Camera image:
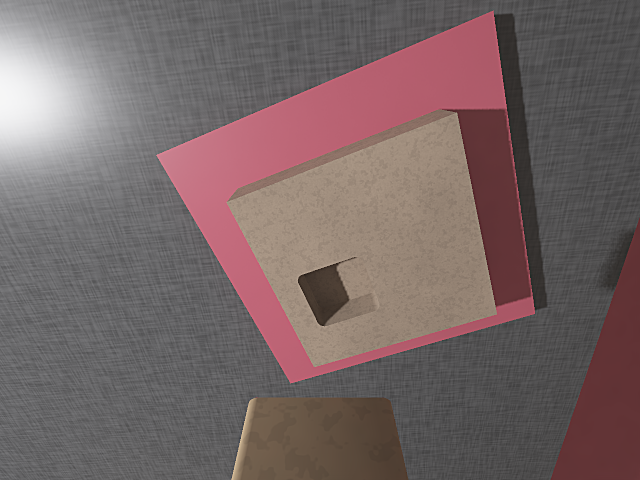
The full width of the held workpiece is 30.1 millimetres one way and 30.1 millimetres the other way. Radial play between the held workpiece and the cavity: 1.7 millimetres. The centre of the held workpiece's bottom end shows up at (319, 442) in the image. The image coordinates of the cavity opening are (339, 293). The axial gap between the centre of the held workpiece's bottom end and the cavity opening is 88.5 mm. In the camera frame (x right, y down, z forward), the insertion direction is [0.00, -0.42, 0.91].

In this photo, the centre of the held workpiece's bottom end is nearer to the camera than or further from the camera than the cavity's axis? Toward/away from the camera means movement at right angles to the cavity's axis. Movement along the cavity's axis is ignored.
Nearer
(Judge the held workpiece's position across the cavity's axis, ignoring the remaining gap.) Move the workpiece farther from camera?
Yes
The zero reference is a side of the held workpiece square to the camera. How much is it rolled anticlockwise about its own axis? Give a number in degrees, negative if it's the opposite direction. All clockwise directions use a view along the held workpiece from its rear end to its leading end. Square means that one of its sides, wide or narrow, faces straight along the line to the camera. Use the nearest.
0
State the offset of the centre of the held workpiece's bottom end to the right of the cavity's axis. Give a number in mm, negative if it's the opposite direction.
-8.5
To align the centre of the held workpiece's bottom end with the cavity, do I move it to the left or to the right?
Right
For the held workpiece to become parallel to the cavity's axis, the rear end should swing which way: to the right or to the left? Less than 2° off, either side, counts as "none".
none
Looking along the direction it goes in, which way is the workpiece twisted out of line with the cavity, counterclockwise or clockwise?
It's twisted 21° clockwise out of line.
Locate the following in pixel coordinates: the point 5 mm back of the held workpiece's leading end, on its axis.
(319, 465)
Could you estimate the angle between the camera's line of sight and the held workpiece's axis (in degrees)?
57°
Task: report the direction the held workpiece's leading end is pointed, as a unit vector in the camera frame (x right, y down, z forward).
[0.00, -0.42, 0.91]
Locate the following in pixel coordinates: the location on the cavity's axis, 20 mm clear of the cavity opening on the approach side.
(341, 319)
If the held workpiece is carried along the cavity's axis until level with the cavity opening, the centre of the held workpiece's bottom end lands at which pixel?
(319, 259)
